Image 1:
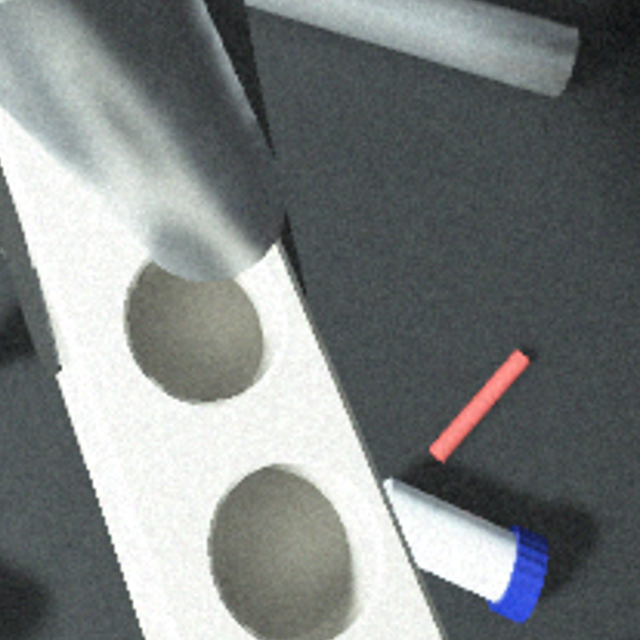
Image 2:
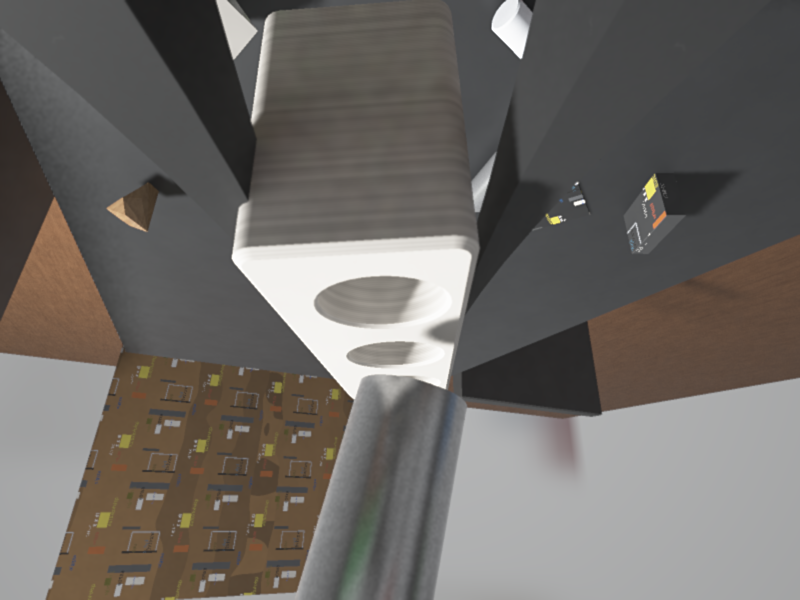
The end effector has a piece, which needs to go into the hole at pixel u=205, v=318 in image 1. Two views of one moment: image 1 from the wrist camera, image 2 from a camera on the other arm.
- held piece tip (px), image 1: (206, 201)
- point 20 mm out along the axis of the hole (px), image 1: (219, 299)
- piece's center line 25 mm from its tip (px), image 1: (181, 164)
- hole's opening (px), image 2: (395, 356)
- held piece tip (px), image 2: (412, 395)
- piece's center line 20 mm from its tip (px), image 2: (393, 476)
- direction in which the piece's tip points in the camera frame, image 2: [0.24, -0.85, 0.46]
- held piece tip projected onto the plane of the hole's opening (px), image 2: (410, 338)
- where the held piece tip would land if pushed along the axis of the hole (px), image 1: (196, 221)

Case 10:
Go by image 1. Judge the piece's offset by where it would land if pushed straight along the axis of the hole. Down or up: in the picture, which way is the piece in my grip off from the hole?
up

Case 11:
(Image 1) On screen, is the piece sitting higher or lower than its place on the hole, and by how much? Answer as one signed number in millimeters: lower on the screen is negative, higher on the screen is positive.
+17.8 mm

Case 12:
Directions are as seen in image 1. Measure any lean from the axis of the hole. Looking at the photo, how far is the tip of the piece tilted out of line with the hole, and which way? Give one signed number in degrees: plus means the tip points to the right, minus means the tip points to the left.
16°

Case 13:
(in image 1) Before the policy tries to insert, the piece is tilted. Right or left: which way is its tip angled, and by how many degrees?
Right, 16 degrees

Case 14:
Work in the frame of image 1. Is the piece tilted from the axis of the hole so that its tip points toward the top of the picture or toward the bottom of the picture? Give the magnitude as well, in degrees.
0°

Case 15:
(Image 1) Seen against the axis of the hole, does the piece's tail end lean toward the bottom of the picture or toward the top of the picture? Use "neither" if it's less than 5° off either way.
neither
